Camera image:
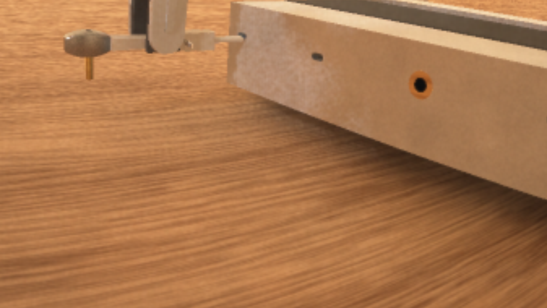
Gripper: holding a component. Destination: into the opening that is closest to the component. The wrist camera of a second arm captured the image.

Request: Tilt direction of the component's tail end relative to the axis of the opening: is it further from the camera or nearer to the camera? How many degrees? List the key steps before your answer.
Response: Leading end at (240, 38)
50 mm back along its center line: (116, 42)
If it were straight, that would be at (125, 47)
The difference has a component of 11.2 px further from the camera
At about 1.14 px/mm, that's 11.2 / 1.14 = 9.8 mm
Its tail end leans asin(9.8 / 50) = 11° that way, so its leading end points nearer to the camera
=> 11° further
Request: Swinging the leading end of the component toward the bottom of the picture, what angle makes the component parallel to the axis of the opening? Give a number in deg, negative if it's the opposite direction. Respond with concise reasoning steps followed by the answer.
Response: Leading end at (240, 38)
50 mm back along its center line: (116, 42)
If it were straight, that would be at (125, 47)
The difference has a component of 6.0 px toward the top of the picture
At about 2.86 px/mm, that's 6.0 / 2.86 = 2.1 mm
Its tail end leans asin(2.1 / 50) = 2° that way, so its leading end points toward the bottom of the picture
=> -2
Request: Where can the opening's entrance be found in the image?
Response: (242, 35)
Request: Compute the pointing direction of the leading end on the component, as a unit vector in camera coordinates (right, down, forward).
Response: [0.82, -0.02, 0.57]
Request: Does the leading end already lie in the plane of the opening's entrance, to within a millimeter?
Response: yes
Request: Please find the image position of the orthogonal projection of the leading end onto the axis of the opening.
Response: (240, 35)
